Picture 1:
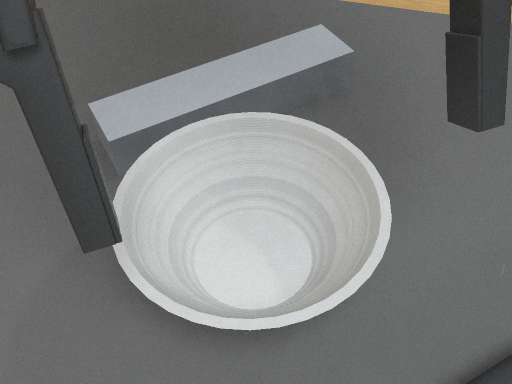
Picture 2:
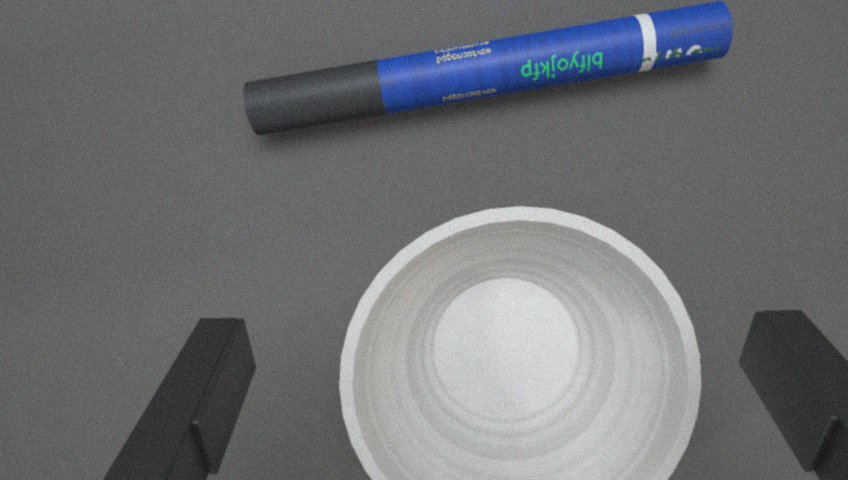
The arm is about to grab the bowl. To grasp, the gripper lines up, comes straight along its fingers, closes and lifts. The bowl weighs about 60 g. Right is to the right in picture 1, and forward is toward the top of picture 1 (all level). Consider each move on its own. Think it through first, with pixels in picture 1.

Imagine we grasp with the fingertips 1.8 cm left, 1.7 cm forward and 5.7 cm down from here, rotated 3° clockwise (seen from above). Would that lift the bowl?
Open fingertips: [112, 284] and [370, 210]
Their height above the table: 1.3 cm
Way in: clear.
The fingers overlap it by 3.1 cm from their tips.
Width at the pads: 9.3 cm
Once gripped, the pads press on it about 10° from head-on.
Weight: about 60 g
Center of mass: [252, 237]
The pads can hold that.
Answer: Yes.

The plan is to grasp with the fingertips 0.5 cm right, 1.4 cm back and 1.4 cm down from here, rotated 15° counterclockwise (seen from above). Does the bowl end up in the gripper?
Open fingertips: [162, 346] and [449, 164]
Their height above the table: 5.6 cm
Way in: clear.
Between the pads: nothing. They close 1.7 cm short of it.
Answer: No.

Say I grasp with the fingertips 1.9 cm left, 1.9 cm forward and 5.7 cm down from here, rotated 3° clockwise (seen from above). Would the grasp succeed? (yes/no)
Open fingertips: [111, 280] and [368, 207]
Their height above the table: 1.3 cm
Way in: clear.
The fingers overlap it by 3.1 cm from their tips.
Width at the pads: 9.3 cm
Once gripped, the pads press on it about 10° from head-on.
Weight: about 60 g
Center of mass: [252, 237]
The pads can hold that.
Answer: yes
